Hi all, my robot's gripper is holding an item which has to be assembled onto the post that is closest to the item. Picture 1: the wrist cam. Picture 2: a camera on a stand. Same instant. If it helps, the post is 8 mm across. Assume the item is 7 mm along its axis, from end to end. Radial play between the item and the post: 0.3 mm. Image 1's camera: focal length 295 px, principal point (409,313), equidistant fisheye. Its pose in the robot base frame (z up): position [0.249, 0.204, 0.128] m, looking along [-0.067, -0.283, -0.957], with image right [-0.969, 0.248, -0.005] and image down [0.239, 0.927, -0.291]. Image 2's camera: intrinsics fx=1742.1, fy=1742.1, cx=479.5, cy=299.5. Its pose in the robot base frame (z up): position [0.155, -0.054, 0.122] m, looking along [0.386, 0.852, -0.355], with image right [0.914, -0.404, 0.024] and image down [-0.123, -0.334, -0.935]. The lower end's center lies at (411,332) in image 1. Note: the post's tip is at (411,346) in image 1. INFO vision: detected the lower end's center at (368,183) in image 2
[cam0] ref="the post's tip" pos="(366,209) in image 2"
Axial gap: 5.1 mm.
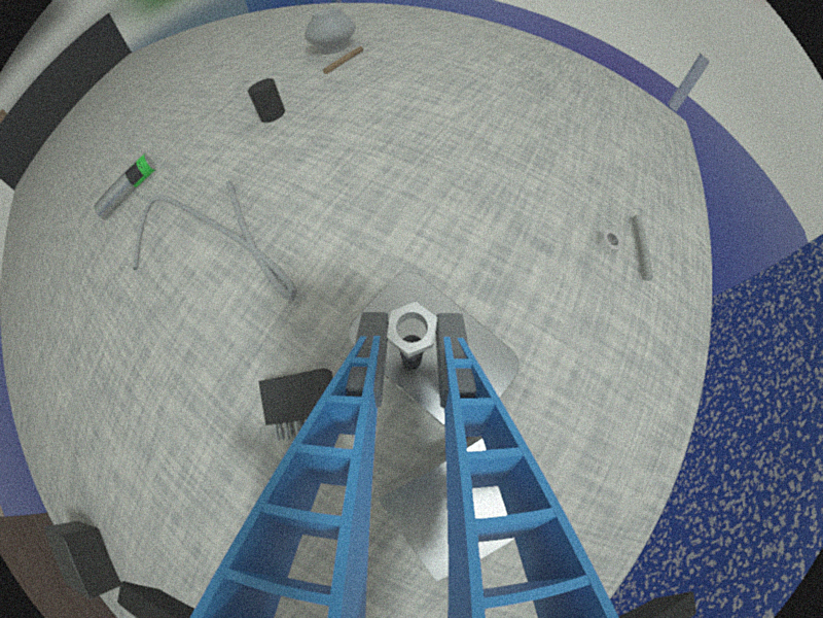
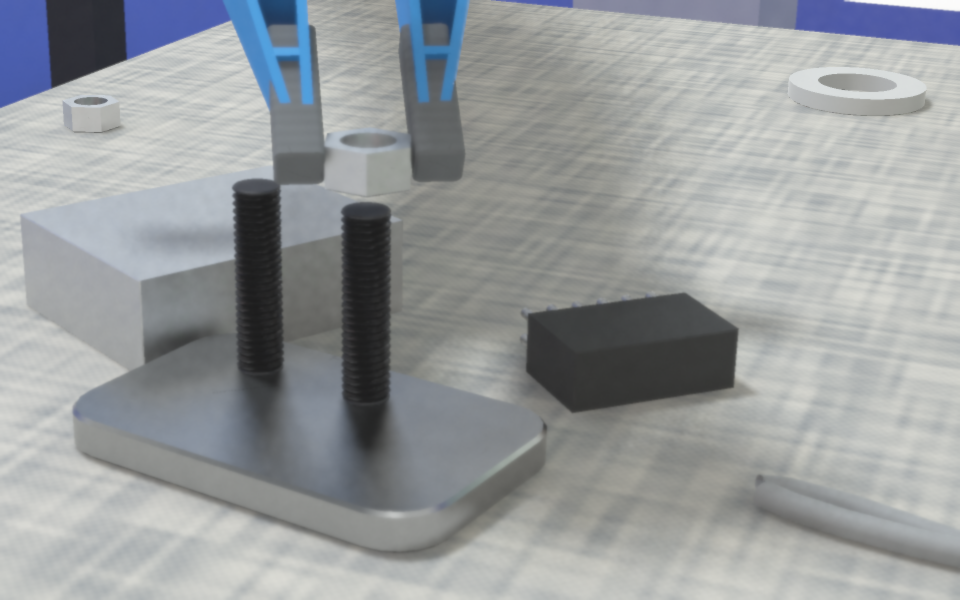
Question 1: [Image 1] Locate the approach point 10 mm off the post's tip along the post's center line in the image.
(412,340)
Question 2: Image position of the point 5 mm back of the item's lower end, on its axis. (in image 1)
(412,328)
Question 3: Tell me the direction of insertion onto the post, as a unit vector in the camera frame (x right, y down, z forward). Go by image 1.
[0.01, 0.29, 0.96]
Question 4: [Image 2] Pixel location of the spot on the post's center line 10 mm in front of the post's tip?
(366,146)
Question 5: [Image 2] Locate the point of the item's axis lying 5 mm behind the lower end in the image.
(368,151)
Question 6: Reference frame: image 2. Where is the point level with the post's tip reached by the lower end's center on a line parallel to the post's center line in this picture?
(368,215)
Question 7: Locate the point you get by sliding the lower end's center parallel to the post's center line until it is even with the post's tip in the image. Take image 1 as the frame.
(411,336)
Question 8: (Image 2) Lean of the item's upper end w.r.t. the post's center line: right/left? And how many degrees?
0 degrees
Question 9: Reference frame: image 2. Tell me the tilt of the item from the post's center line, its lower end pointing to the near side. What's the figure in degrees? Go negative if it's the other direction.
0
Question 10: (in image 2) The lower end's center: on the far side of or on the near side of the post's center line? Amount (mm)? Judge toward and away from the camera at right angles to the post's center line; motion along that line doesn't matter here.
Near side, 3.2 mm
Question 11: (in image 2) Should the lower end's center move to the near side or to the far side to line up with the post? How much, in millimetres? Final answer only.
Far side, 3.2 mm
